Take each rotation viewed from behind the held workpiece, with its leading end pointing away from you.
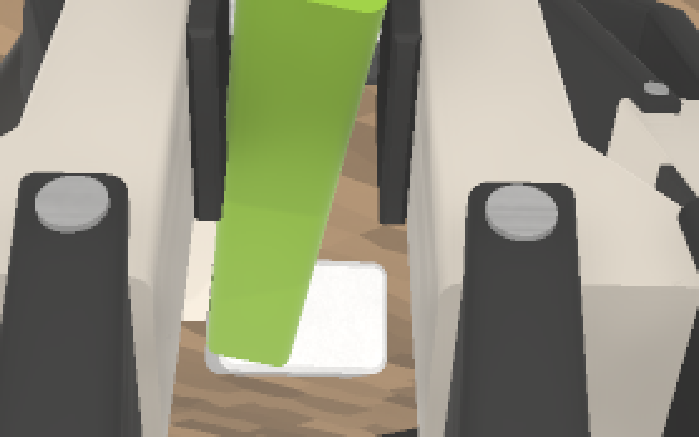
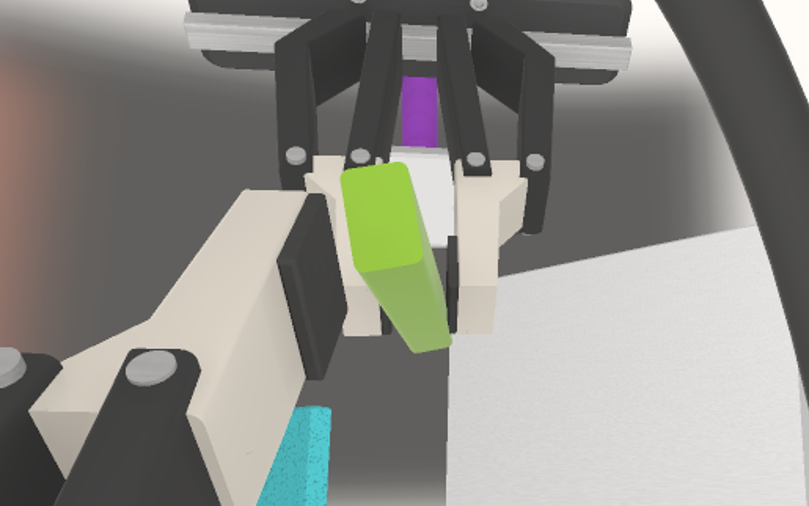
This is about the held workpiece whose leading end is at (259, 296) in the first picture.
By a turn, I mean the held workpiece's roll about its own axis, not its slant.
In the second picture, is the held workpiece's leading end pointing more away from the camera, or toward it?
toward
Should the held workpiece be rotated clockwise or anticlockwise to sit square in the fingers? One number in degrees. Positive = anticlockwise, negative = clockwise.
9
